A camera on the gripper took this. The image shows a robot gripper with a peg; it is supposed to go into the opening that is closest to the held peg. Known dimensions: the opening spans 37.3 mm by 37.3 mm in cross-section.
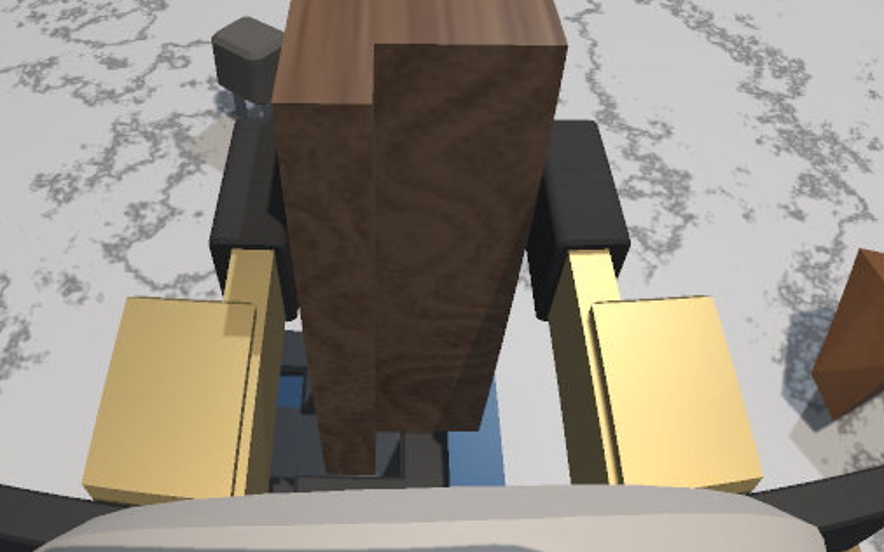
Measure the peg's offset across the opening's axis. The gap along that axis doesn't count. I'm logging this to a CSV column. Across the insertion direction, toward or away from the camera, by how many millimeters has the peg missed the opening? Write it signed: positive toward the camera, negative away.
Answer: -6.5

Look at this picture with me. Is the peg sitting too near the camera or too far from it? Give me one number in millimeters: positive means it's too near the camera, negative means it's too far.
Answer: -6.5 mm

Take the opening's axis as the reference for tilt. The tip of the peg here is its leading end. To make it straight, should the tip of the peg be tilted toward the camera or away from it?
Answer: The tip should be tilted 4° toward the camera.

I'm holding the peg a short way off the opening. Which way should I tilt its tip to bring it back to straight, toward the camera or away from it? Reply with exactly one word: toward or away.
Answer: toward

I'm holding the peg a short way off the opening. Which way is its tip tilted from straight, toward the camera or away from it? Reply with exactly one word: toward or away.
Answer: away

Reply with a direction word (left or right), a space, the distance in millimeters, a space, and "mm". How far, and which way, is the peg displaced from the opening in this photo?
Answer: right 19.9 mm

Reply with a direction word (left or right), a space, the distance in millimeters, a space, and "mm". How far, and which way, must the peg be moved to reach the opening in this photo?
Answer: left 19.9 mm
